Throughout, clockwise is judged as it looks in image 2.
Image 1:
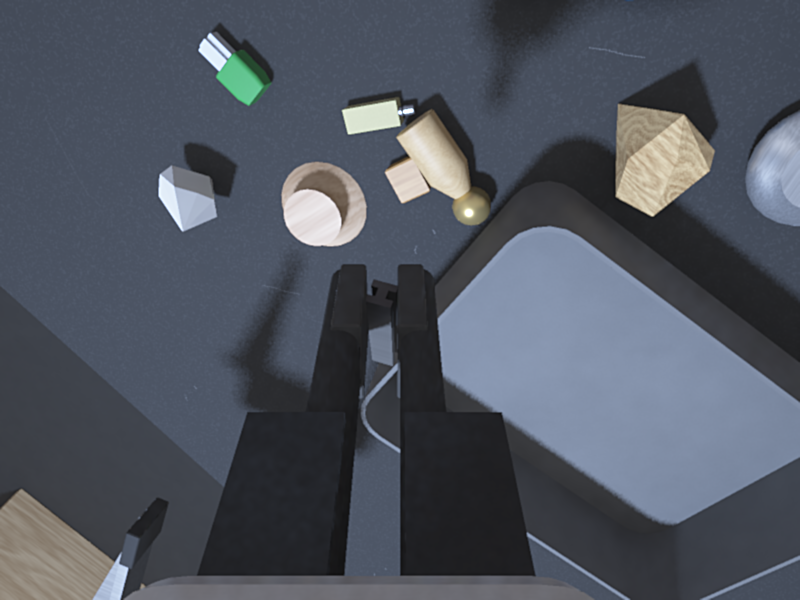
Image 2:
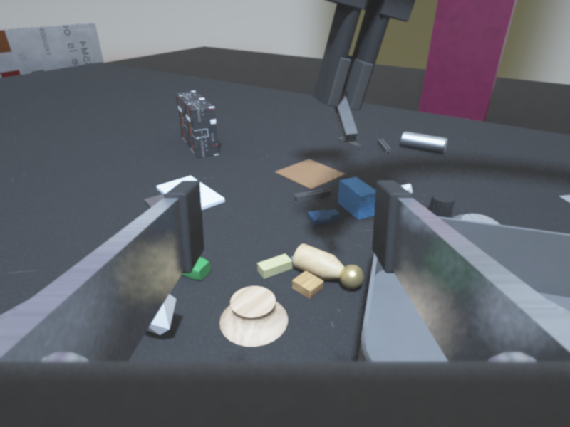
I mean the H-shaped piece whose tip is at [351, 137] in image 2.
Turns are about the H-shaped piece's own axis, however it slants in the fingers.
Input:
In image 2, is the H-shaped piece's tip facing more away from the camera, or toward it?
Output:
toward

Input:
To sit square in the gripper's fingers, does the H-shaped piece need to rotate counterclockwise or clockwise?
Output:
clockwise

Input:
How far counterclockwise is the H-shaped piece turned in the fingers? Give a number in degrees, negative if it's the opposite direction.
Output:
17
